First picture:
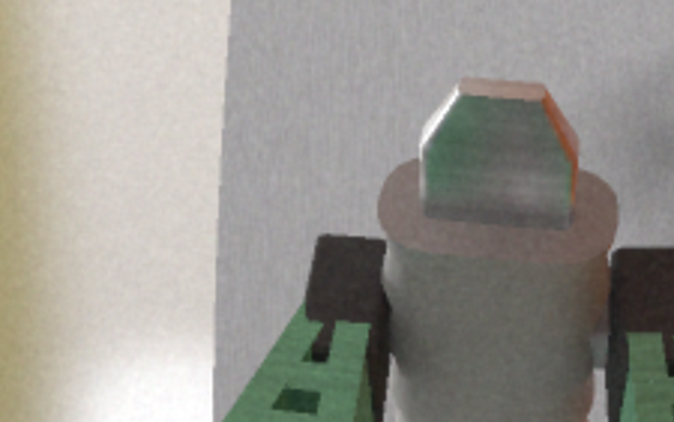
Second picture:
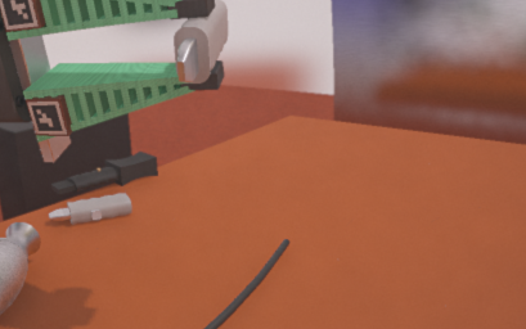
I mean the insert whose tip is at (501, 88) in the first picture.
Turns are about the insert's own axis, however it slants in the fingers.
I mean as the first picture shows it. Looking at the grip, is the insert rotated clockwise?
yes
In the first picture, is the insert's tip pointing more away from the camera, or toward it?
toward
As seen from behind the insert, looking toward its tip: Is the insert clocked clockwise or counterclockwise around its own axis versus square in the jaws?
counterclockwise
